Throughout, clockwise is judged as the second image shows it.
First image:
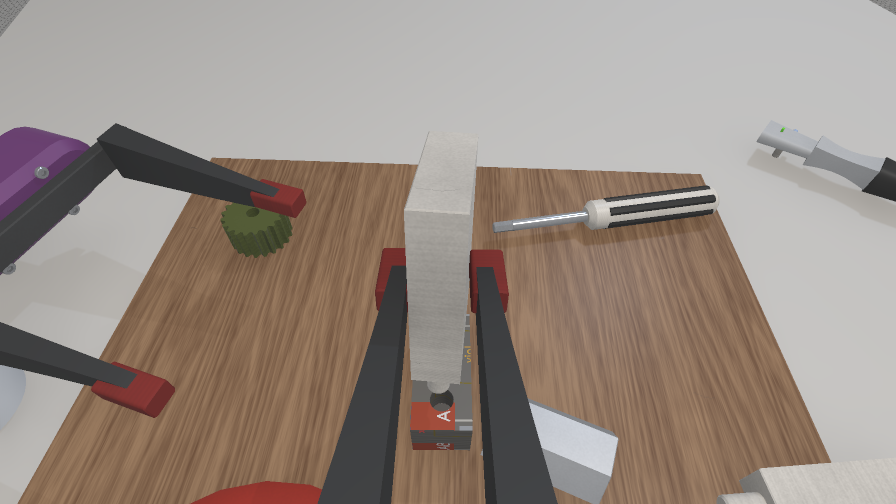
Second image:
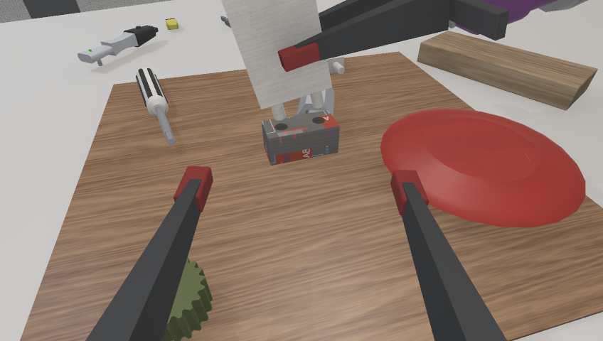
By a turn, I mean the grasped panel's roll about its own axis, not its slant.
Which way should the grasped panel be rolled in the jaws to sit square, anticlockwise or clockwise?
anticlockwise

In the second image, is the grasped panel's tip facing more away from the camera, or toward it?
away

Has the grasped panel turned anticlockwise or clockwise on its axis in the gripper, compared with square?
clockwise
